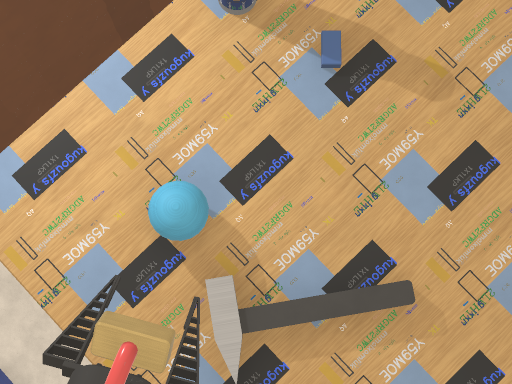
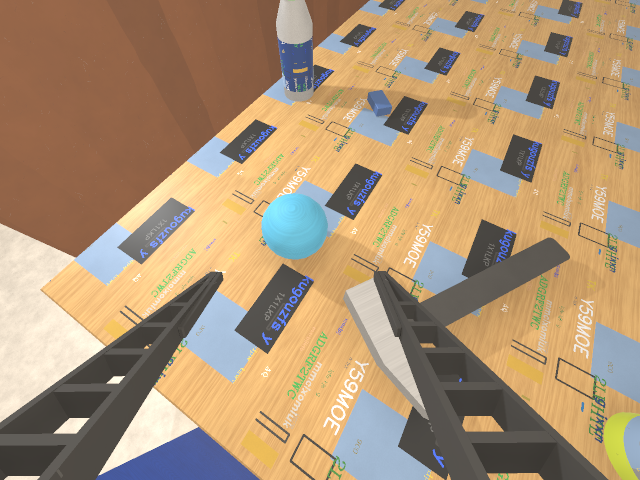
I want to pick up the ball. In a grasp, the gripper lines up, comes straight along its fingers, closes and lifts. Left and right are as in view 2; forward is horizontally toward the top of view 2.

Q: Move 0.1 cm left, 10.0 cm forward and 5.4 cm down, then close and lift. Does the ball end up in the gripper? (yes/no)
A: no

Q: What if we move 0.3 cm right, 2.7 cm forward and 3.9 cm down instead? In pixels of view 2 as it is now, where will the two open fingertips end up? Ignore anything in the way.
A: [254, 256] and [362, 256]

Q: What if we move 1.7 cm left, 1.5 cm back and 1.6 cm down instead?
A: [195, 314] and [337, 313]

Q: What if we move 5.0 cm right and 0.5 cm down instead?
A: [326, 278] and [471, 278]

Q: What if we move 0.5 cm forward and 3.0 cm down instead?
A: [241, 283] and [363, 283]

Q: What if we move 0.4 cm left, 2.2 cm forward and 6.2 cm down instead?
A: [251, 274] and [349, 274]

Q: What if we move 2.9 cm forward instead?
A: [232, 223] and [368, 222]

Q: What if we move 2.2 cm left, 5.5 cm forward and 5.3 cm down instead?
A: [230, 229] and [325, 229]

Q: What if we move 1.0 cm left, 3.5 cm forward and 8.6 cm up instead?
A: [84, 18] and [386, 18]
